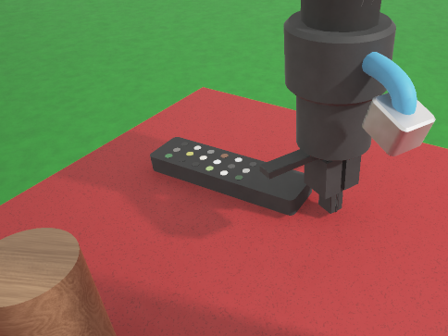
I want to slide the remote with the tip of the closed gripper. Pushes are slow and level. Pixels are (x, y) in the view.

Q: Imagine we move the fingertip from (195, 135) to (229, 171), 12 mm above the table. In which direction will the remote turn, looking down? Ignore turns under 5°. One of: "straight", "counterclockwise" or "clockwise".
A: counterclockwise
